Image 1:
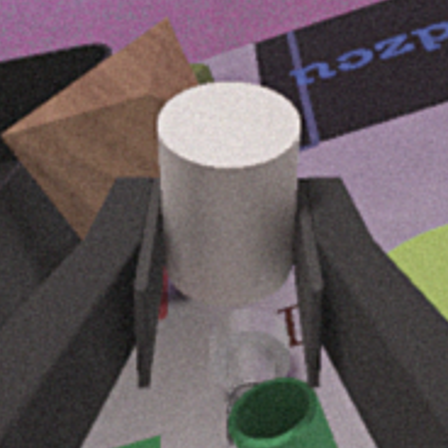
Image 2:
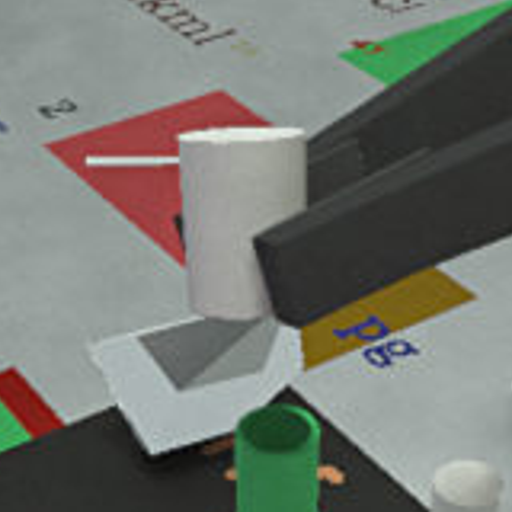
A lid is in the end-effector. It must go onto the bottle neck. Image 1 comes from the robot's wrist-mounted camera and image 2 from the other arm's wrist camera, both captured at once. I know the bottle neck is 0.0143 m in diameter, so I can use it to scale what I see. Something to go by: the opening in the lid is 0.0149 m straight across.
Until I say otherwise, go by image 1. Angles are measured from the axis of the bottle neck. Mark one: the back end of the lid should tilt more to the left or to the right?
left
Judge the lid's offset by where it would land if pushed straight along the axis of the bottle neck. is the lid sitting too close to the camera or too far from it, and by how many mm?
too far from the camera, 3.5 mm
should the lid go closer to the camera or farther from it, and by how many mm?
closer to the camera, 3.5 mm
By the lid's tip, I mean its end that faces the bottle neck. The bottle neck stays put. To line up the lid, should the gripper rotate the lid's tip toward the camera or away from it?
Rotate the tip 14° toward the camera.
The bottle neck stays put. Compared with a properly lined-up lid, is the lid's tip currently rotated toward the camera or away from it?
The tip is rotated 14° away from the camera.
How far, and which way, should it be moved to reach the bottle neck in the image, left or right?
2.6 mm left
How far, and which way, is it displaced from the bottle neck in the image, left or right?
2.6 mm right
